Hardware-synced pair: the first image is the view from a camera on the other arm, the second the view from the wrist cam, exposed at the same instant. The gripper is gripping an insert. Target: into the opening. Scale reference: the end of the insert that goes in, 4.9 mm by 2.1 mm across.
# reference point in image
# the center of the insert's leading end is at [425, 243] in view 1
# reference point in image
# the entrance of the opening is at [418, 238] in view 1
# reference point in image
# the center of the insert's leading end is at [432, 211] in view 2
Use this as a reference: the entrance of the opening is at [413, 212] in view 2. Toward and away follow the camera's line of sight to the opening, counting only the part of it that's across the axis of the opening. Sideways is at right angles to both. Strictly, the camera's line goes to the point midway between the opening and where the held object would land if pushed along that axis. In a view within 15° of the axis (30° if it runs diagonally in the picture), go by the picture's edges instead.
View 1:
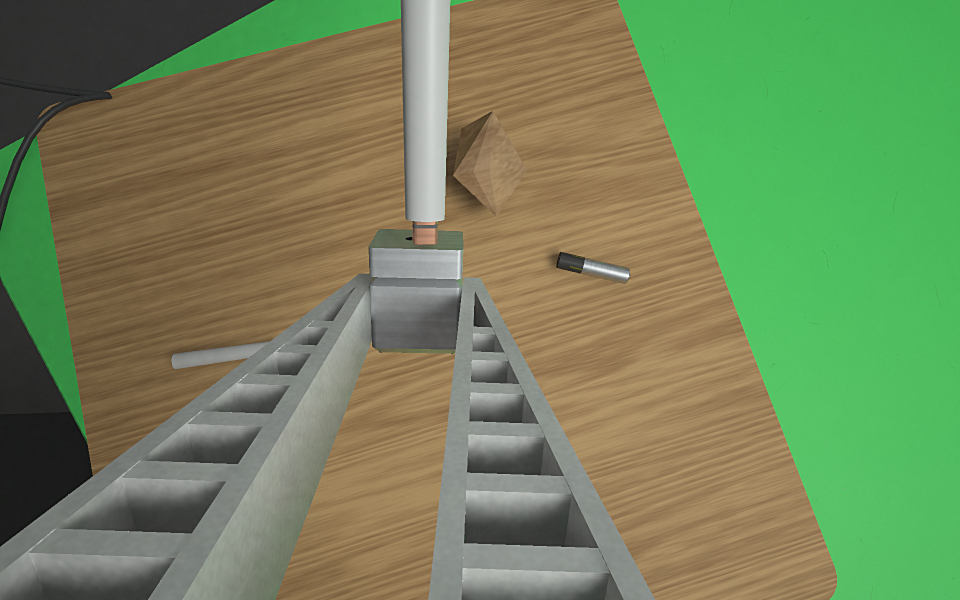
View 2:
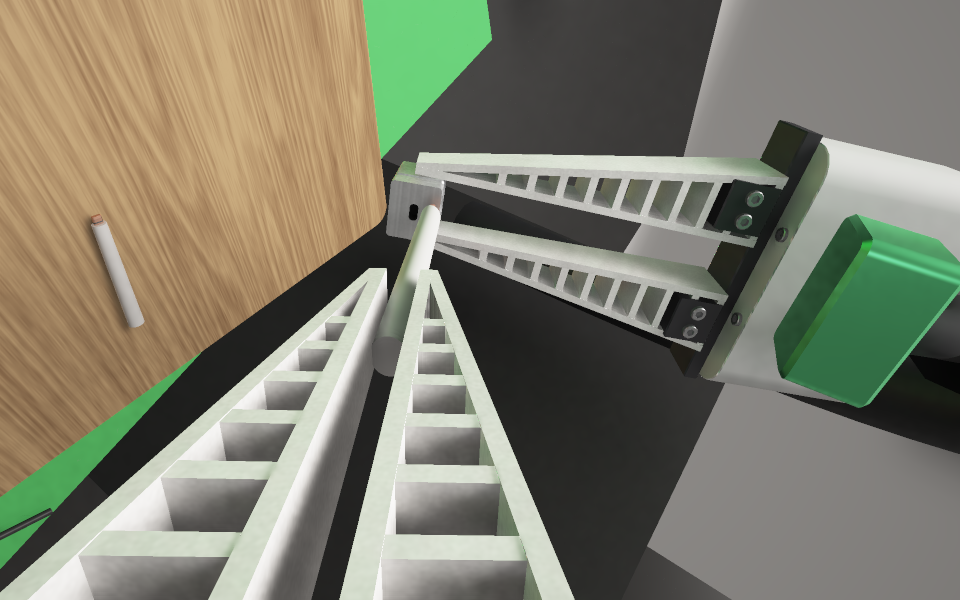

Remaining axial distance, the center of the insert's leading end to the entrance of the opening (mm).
1 mm
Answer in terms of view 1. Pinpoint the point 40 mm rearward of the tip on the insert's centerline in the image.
[425, 23]
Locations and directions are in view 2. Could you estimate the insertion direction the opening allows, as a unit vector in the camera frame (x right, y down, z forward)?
[0.03, -0.49, 0.87]
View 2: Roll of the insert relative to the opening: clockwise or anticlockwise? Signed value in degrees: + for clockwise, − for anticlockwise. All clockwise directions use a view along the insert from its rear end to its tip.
-8
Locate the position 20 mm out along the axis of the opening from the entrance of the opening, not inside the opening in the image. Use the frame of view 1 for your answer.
[418, 141]
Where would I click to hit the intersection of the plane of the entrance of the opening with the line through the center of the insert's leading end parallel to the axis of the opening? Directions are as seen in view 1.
[425, 246]
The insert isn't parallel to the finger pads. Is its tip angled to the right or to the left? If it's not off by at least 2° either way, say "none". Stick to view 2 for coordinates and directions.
Right
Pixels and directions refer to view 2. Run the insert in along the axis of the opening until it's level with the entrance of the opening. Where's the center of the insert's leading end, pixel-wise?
[432, 210]
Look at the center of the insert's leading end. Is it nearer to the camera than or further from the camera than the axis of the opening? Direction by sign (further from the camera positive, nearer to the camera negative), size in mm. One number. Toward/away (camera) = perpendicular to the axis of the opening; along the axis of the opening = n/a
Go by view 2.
-3
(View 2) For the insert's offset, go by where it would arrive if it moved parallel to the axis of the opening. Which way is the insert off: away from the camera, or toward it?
toward
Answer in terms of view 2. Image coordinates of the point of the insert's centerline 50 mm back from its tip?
[410, 284]
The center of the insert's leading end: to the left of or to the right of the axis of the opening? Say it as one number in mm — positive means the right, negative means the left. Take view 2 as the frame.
6
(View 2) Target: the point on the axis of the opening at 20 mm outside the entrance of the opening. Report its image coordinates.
[404, 236]
